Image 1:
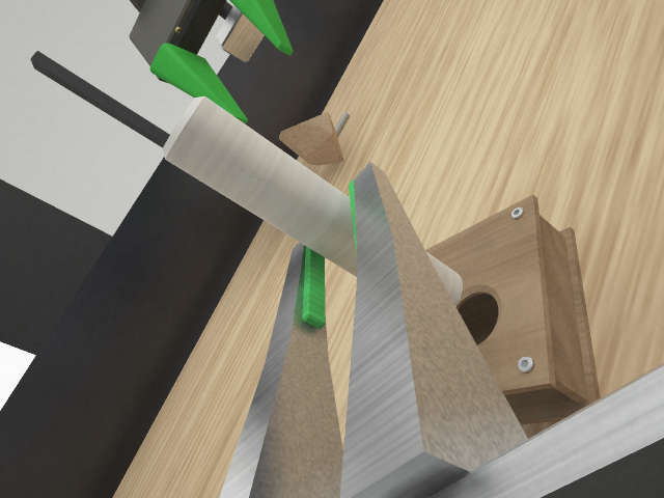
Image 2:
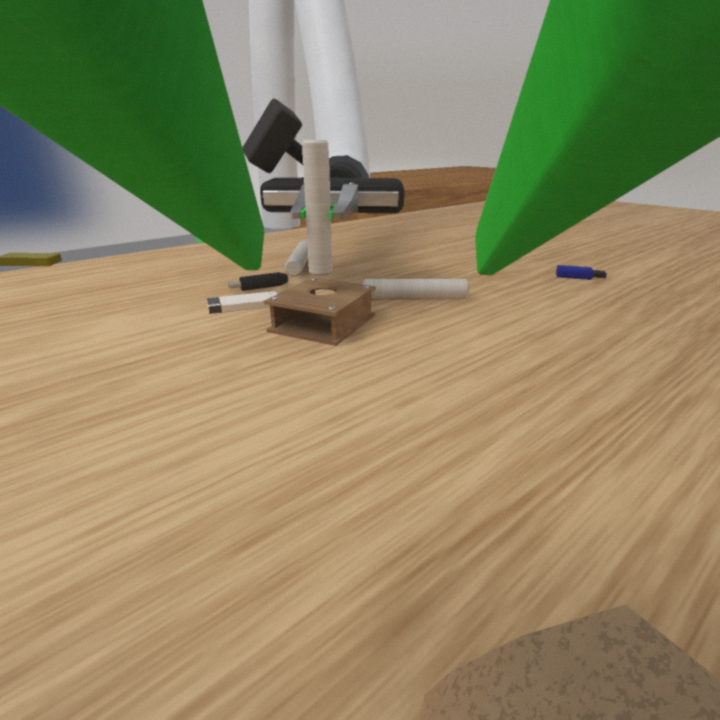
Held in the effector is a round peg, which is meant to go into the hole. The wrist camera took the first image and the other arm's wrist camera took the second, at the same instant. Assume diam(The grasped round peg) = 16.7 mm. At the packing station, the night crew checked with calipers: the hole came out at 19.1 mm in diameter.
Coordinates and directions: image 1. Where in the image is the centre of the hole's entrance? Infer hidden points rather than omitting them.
(469, 317)
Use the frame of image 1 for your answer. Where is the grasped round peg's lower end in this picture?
(443, 298)
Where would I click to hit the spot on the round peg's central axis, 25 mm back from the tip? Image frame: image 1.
(381, 257)
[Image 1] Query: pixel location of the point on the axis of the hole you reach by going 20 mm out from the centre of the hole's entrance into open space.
(424, 288)
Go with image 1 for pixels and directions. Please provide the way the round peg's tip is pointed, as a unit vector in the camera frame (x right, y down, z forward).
[0.78, 0.50, 0.38]
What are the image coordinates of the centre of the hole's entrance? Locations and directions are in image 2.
(322, 290)
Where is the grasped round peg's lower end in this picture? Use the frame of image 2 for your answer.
(320, 273)
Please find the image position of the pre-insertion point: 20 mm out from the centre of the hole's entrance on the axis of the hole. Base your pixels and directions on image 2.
(321, 262)
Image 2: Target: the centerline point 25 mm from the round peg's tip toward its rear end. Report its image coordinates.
(319, 237)
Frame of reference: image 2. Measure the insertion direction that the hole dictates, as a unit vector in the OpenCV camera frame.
[0.00, 0.90, 0.43]
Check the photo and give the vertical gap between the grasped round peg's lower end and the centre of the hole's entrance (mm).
12.5 mm
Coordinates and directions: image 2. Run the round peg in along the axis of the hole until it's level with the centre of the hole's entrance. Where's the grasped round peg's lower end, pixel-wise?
(321, 290)
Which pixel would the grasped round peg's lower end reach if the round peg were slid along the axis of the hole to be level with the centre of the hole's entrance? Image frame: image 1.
(471, 316)
